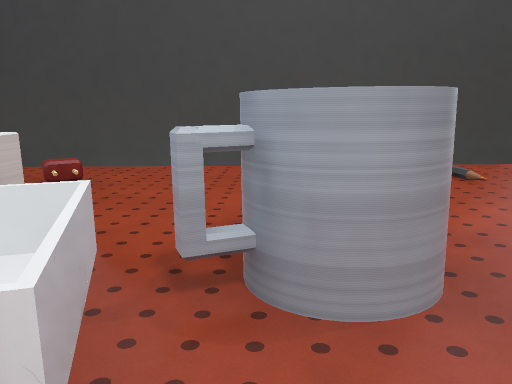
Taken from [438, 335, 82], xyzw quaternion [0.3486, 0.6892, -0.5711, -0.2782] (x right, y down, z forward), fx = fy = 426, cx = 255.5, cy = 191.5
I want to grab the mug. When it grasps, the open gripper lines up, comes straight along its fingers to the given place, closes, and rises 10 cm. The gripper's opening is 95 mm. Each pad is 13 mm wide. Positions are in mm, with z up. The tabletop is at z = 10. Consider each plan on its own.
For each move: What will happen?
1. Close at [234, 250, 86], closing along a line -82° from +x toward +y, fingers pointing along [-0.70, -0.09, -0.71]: It slips out as the fingers close.
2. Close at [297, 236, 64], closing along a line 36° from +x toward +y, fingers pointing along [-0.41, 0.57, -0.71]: It's held firmly, and lifts cleanly.
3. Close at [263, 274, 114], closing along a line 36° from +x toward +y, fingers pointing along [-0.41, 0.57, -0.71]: The fingers miss it, and close on air.
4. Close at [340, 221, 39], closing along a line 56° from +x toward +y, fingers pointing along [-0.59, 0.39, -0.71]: A finger catches its edge, and pushes it aside.
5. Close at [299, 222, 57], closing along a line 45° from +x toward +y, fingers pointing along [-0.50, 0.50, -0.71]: It's held firmly, and lifts cleanly.
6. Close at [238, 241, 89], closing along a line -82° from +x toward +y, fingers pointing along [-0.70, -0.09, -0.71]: It slips out as the fingers close.
